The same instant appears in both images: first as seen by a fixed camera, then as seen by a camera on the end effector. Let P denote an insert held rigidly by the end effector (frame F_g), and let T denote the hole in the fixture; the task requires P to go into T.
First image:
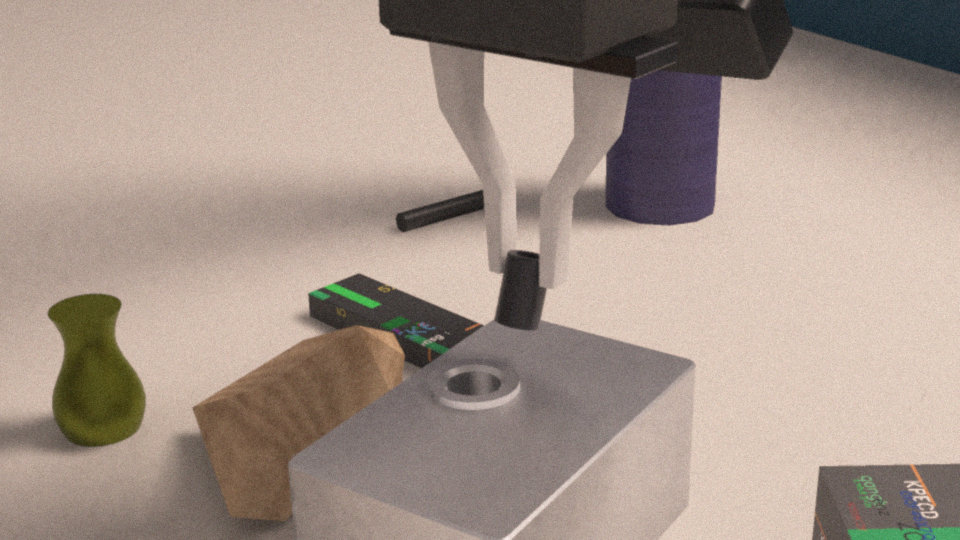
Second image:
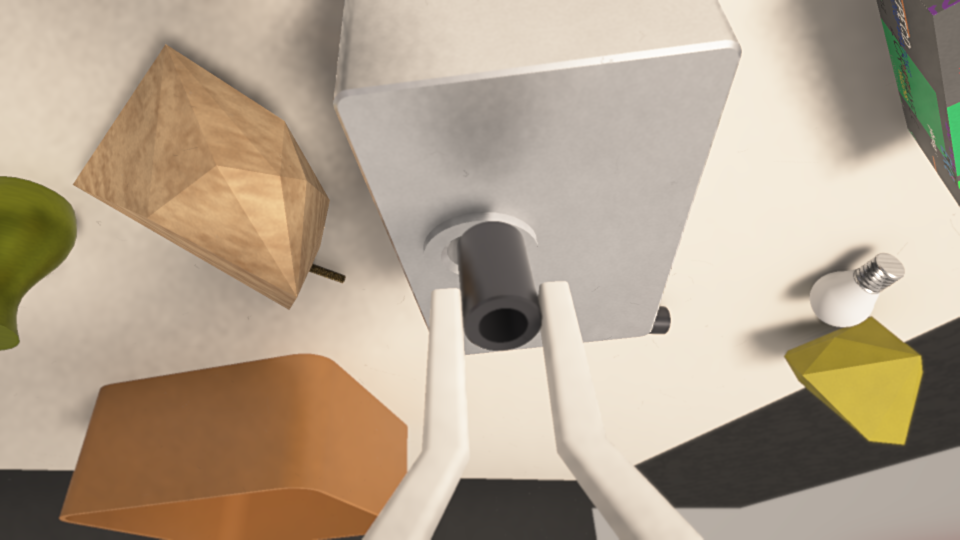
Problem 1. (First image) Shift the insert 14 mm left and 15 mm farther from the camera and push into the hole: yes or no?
No. That move goes the wrong way. Swing the insert's tail end 12° left and 12° closer to the camera, pivoting on its leading end. Move the insert 14 mm left and 15 mm closer to the camera. Then slide it straight in.

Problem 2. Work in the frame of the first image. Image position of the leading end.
[516, 323]

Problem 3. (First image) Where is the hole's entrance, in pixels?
[473, 379]

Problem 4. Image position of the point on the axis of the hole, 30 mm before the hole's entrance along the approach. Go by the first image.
[471, 292]

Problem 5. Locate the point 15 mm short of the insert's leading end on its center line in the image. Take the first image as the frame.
[525, 278]

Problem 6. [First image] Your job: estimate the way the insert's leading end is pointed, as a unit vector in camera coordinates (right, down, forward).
[-0.18, 0.96, 0.20]

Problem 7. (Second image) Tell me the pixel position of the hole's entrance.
[481, 255]

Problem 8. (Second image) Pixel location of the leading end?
[491, 249]

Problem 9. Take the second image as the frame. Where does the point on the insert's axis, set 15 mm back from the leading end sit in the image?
[498, 297]

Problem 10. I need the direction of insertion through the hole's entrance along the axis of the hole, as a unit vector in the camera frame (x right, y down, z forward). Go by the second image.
[-0.07, -0.84, 0.54]

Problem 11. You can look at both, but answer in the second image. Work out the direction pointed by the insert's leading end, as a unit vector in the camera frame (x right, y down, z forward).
[-0.09, -0.65, 0.75]

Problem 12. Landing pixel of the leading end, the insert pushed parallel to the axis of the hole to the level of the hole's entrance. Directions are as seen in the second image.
[487, 204]

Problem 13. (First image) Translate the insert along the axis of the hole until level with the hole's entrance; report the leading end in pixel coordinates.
[517, 357]

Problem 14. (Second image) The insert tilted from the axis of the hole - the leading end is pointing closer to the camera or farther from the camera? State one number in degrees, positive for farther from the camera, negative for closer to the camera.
17

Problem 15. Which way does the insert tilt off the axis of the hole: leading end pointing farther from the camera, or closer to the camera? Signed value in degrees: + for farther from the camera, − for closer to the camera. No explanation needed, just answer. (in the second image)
17
